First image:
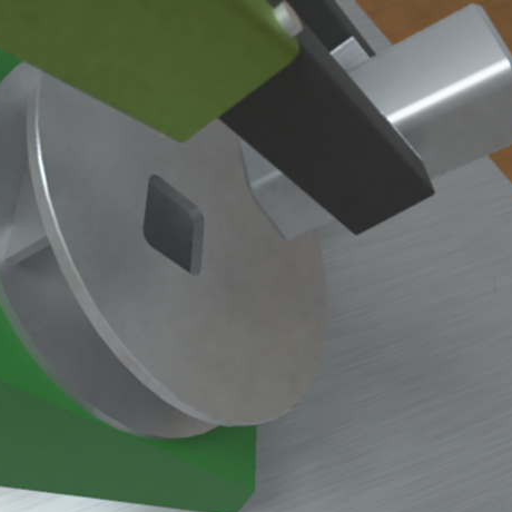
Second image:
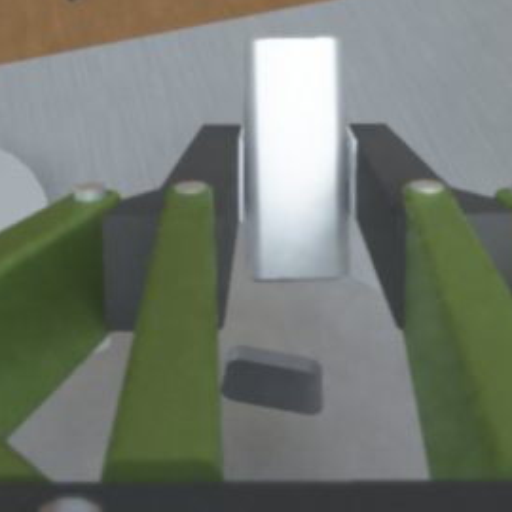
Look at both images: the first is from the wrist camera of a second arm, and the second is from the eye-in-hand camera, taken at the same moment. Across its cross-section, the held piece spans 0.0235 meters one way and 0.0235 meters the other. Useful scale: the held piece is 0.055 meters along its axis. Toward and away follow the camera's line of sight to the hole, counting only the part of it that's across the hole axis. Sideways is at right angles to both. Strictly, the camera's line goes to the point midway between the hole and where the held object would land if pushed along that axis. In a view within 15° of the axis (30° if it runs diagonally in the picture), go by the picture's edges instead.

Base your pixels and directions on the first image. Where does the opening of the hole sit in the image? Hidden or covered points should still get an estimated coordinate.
(175, 225)
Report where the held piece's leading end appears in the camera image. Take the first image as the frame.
(259, 187)
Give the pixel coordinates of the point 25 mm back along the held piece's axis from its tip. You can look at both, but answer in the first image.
(360, 138)
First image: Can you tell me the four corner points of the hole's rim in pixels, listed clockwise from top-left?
(150, 169), (205, 212), (200, 280), (141, 239)
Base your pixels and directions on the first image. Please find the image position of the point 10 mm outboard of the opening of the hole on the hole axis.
(203, 211)
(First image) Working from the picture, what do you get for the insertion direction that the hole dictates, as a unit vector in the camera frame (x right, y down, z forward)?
[-0.68, 0.26, 0.69]
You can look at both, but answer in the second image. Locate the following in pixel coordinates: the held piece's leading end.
(297, 271)
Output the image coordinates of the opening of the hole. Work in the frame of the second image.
(273, 377)
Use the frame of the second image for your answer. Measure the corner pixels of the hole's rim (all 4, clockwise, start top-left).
(230, 342), (321, 359), (323, 418), (218, 398)
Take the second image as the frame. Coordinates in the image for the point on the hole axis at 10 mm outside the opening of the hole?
(280, 339)
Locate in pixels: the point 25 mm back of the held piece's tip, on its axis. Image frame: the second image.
(294, 164)
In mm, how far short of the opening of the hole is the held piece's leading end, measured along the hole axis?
28 mm
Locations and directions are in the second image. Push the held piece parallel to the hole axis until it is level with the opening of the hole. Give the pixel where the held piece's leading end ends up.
(277, 378)
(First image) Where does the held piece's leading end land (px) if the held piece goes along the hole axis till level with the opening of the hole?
(175, 228)
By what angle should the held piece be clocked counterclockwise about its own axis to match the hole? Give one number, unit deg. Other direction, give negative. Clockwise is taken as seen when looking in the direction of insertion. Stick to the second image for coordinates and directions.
-3
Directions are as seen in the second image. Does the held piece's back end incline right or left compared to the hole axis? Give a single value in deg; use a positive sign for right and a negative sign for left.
-12
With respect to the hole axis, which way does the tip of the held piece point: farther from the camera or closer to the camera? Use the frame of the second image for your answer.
closer
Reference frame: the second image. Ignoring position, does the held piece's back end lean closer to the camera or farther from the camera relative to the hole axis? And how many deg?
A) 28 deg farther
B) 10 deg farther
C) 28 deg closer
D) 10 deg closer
B
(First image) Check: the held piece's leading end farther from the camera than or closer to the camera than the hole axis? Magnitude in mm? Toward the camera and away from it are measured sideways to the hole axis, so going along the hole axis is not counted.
1 mm closer
